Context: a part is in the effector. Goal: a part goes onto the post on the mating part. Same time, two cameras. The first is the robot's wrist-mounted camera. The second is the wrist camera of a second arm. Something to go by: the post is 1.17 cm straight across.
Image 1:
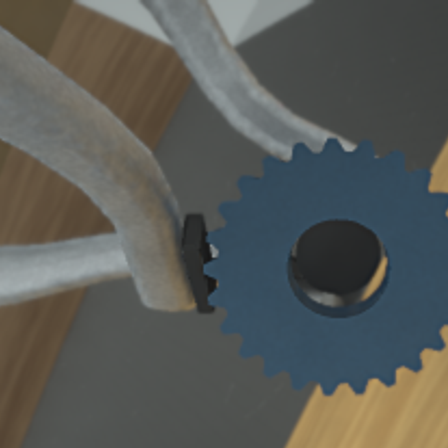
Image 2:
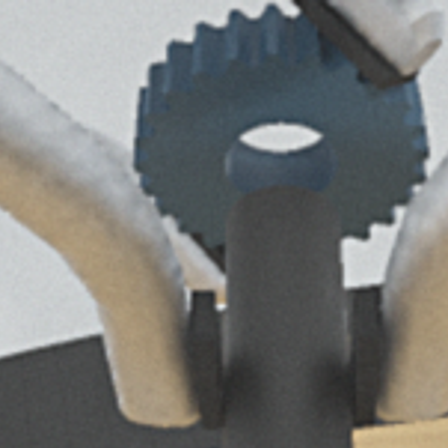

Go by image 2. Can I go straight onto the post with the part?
Yes. It's lined up and straight, so guide it straight on.
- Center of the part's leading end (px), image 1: [338, 261]
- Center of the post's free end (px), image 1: [338, 254]
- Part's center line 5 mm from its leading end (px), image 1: [338, 265]
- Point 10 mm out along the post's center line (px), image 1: [338, 261]
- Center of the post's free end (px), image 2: [283, 224]
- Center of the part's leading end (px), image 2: [281, 164]
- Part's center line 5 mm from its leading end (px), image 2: [280, 135]
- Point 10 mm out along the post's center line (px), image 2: [281, 160]
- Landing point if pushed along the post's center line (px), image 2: [283, 224]
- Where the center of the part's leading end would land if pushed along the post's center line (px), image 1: [338, 254]
